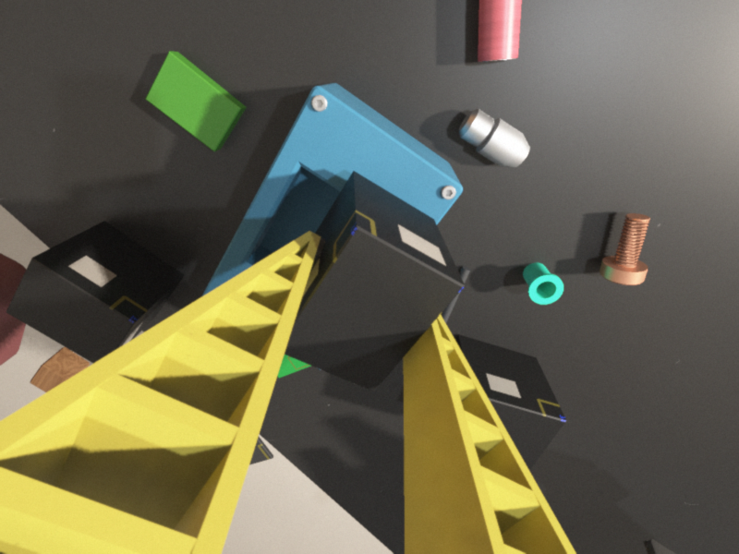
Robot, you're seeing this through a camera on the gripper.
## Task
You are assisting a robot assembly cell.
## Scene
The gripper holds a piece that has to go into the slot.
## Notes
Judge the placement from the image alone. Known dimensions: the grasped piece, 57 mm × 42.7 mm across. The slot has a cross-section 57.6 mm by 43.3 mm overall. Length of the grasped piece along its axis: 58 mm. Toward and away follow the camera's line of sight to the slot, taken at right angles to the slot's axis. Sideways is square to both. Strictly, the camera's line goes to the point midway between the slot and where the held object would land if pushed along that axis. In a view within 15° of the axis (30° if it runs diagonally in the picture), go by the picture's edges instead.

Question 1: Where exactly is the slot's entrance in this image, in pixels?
(310, 242)

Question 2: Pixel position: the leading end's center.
(361, 245)

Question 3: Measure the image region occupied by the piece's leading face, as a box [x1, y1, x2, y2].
[294, 172, 431, 305]

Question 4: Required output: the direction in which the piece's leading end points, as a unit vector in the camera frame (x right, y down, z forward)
[-0.05, -0.51, 0.86]

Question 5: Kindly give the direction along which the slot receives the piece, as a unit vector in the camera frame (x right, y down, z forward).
[0.06, -0.45, 0.89]

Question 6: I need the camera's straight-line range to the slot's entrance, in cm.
20.3 cm

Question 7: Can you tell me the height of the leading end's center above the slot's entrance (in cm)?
0.57

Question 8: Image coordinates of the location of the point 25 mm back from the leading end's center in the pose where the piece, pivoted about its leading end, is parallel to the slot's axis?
(356, 267)

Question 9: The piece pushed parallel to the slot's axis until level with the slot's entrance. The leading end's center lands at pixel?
(361, 240)

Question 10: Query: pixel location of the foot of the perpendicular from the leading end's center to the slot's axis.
(308, 246)

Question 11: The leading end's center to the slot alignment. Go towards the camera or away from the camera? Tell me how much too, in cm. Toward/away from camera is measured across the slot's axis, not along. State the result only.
1.01 cm away

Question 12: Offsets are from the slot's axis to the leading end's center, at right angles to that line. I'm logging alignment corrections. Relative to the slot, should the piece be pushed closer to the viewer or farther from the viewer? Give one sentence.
It should be pushed farther from the viewer.

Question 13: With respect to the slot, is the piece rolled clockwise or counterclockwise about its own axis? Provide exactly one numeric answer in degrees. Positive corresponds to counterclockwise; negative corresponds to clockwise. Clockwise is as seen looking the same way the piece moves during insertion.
+1

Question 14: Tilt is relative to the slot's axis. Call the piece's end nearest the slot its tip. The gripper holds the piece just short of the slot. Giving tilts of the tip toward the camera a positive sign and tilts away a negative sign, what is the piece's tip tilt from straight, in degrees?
+2°

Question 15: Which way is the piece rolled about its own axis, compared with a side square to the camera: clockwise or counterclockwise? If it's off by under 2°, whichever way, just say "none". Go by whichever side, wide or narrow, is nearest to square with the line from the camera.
clockwise

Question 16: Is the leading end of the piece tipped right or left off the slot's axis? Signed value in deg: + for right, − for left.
-7

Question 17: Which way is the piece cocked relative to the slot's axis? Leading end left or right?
left
